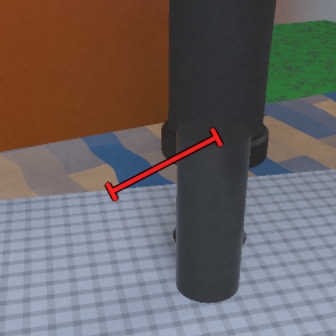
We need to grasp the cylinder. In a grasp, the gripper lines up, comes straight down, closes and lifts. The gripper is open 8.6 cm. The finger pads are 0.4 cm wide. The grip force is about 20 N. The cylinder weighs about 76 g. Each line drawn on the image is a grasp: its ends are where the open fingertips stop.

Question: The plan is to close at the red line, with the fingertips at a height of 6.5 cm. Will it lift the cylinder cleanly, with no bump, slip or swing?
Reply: No.
